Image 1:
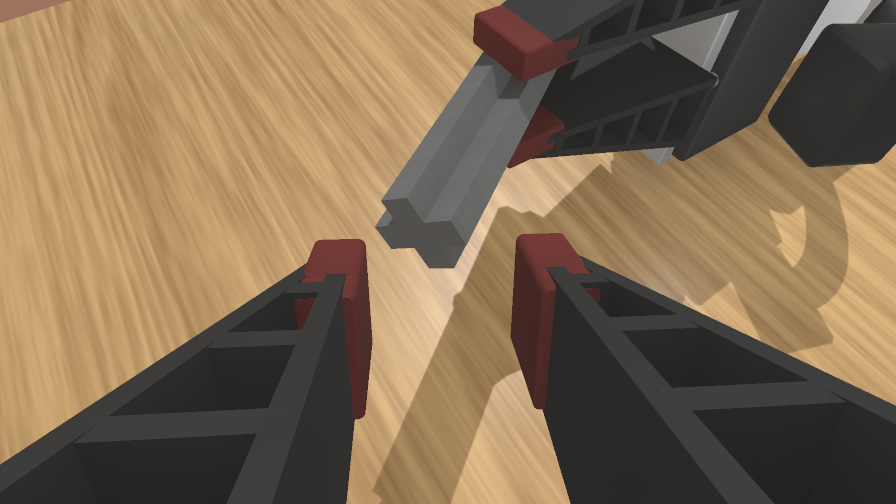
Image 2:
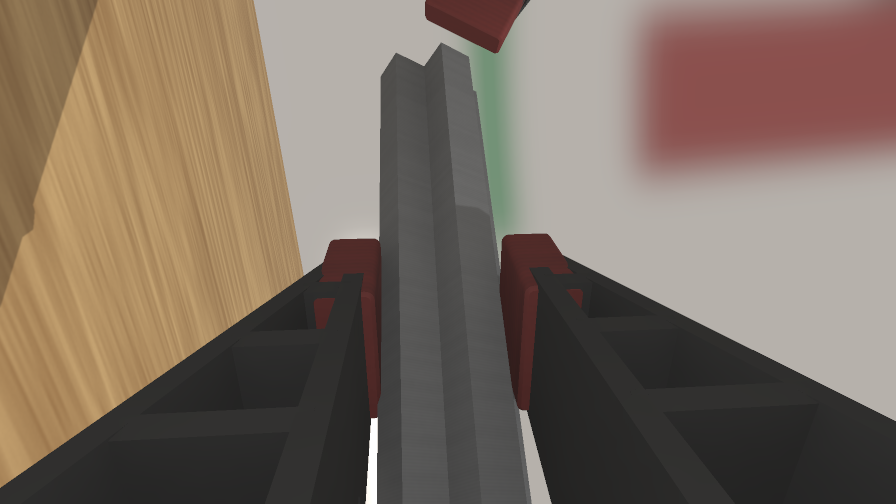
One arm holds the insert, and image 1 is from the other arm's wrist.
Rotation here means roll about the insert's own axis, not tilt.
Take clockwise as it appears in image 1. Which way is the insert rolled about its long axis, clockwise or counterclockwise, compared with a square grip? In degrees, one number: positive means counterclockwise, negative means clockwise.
30.5
